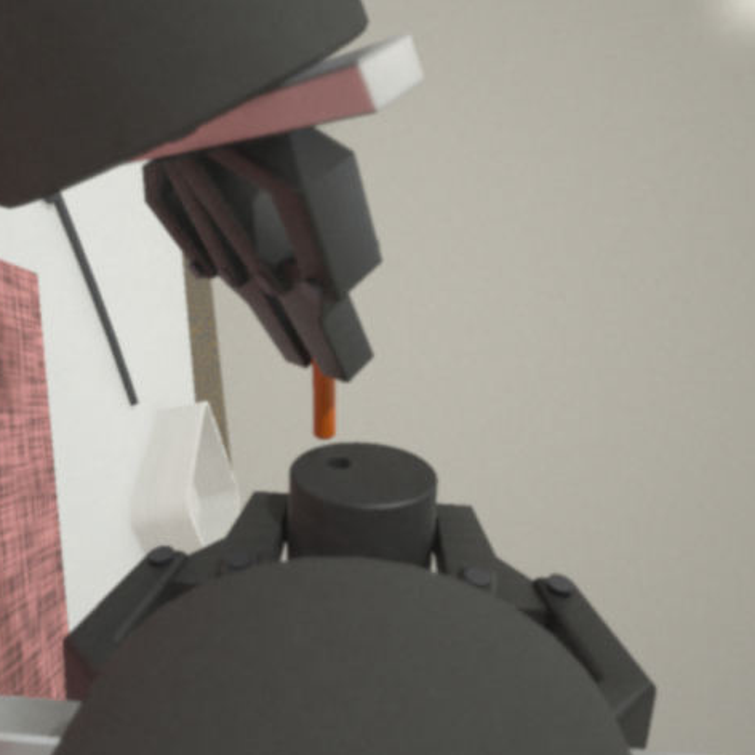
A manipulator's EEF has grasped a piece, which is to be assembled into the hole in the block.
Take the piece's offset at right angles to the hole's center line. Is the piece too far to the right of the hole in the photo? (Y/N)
N

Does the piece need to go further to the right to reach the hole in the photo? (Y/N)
Y

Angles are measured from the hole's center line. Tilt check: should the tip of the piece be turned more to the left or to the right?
left

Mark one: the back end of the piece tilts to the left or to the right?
left

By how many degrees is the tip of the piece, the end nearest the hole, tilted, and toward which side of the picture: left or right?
3° to the right

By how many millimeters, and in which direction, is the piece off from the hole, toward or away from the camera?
2.6 mm away from the camera
